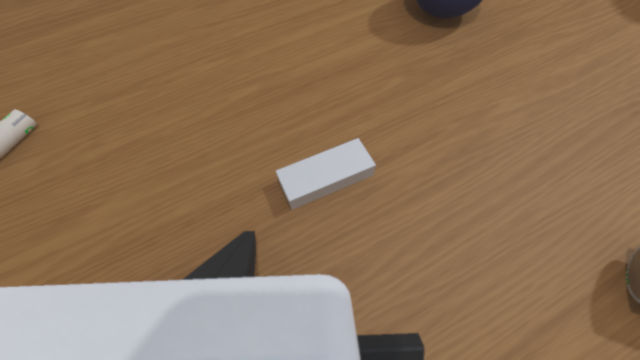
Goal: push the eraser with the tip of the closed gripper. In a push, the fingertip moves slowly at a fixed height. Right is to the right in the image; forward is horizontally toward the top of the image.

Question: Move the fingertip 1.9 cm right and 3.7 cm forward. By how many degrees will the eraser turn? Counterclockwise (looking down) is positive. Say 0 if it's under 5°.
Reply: -14
